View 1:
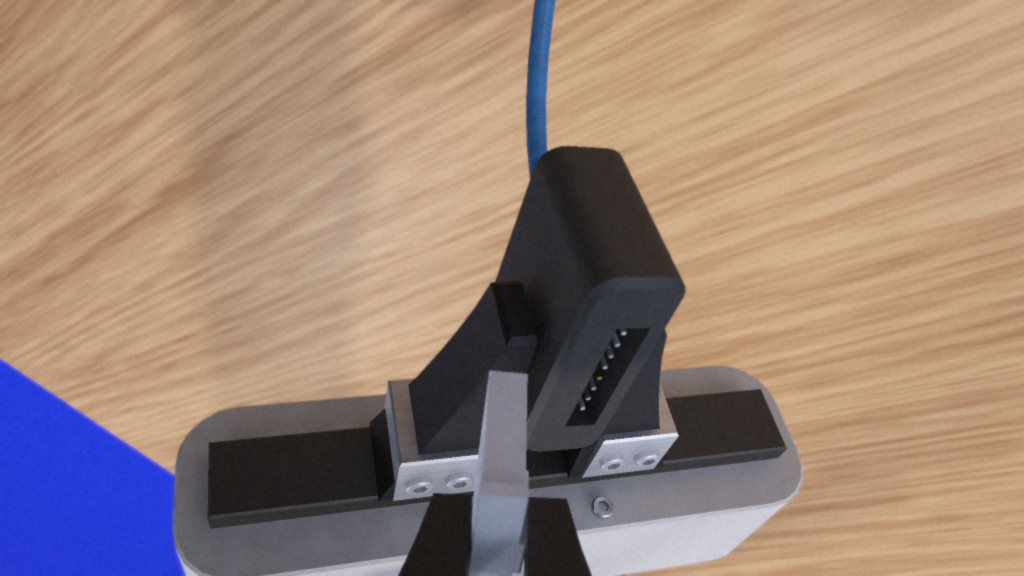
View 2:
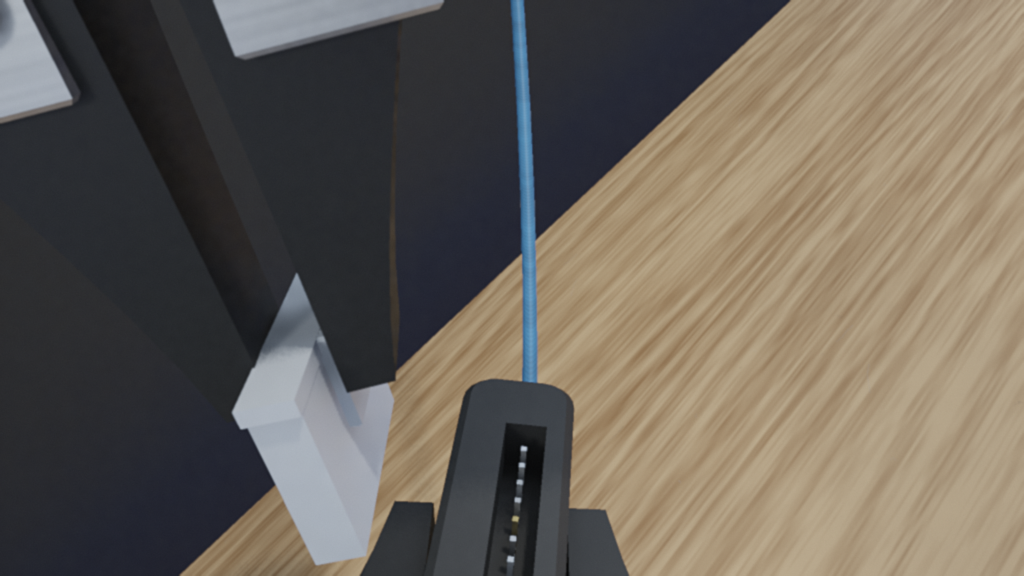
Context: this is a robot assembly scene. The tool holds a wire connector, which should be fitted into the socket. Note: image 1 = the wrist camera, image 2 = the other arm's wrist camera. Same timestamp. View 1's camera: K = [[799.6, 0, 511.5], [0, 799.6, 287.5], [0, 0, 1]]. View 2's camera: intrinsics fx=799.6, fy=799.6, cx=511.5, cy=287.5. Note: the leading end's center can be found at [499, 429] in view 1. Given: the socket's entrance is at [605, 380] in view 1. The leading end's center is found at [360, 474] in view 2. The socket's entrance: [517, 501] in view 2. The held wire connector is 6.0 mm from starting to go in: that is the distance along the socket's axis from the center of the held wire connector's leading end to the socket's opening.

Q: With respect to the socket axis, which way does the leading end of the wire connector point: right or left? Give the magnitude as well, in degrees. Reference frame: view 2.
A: Right, 15°

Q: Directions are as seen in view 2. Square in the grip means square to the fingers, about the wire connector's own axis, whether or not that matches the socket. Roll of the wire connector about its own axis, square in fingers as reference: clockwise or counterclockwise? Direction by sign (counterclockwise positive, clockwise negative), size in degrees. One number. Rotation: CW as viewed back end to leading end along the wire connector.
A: -4

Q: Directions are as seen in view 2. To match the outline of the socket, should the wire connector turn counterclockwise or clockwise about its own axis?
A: Clockwise

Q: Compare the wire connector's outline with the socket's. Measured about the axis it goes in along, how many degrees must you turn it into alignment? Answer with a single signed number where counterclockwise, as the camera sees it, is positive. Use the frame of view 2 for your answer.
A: -8 degrees

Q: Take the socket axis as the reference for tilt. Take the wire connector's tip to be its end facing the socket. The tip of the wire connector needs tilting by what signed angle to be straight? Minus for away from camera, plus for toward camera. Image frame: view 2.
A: -8°

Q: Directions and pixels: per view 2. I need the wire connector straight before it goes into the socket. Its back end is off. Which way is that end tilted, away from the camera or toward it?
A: Away from the camera.

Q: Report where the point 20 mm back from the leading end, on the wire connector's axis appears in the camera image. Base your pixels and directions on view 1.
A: [493, 545]

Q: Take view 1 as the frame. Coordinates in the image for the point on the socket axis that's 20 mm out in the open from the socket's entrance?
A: [644, 489]

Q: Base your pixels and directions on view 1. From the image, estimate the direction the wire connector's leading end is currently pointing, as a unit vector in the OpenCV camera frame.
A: [0.03, -0.66, 0.75]

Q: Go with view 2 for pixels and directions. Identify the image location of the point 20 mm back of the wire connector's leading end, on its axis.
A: [302, 338]

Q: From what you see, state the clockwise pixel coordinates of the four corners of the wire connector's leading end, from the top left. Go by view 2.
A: [355, 409], [394, 401], [366, 557], [317, 567]

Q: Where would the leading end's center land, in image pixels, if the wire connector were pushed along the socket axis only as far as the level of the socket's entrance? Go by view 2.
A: [363, 506]

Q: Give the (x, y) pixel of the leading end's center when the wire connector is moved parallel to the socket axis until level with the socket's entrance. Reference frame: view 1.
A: [491, 397]

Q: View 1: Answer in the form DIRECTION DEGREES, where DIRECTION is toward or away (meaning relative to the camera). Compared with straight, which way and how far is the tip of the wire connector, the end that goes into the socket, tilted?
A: away 11

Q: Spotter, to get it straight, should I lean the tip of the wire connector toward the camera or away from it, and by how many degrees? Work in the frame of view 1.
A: Toward the camera, 11°

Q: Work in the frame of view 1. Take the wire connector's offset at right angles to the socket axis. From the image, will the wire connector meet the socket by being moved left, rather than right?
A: No

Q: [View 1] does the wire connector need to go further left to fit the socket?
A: no
